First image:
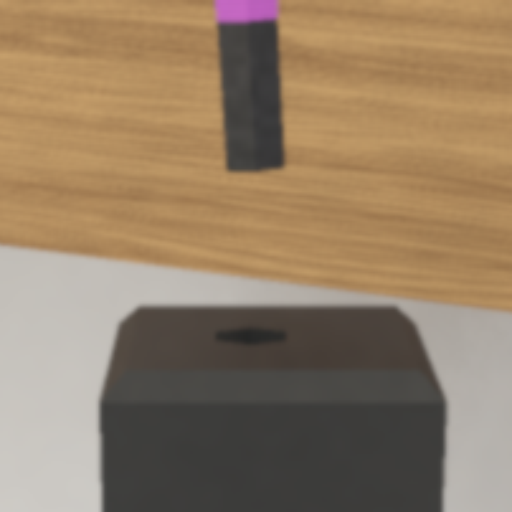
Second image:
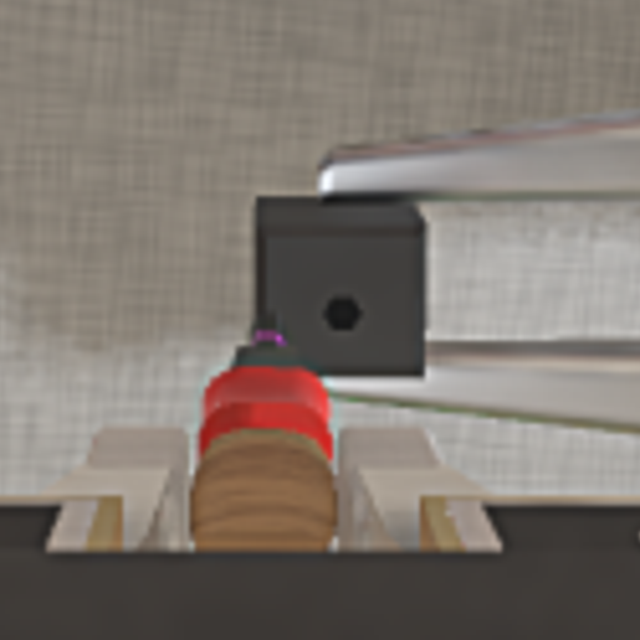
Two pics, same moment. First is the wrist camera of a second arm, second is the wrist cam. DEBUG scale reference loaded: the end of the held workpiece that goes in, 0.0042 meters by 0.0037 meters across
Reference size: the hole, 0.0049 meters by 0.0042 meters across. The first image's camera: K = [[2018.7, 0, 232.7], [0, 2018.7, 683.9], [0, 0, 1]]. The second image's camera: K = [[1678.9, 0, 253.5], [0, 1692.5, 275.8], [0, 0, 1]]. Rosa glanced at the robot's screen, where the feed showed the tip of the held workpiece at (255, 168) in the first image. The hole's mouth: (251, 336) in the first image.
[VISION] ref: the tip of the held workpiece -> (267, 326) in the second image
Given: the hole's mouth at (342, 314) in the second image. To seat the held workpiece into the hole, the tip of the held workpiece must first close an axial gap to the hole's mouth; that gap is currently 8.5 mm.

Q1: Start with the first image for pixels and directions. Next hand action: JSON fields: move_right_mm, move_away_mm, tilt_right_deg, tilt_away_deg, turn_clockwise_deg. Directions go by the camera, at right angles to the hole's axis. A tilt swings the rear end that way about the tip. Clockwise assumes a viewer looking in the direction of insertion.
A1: {"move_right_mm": -0.2, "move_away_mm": -9.1, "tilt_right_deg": 4, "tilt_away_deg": 0, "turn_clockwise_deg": -1}
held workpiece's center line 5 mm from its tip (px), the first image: (251, 84)
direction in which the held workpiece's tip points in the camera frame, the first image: [0.06, 0.93, 0.36]
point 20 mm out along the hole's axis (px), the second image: (350, 352)
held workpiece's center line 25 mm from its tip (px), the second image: (266, 395)
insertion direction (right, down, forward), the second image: [0.01, -0.19, 0.98]
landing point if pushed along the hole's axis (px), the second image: (267, 311)
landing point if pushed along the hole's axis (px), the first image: (255, 305)
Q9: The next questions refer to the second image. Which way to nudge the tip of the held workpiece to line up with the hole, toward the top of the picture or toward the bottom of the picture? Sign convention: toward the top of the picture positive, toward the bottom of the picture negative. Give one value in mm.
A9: -0.3
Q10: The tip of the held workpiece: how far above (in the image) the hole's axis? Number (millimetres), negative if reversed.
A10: 0.3
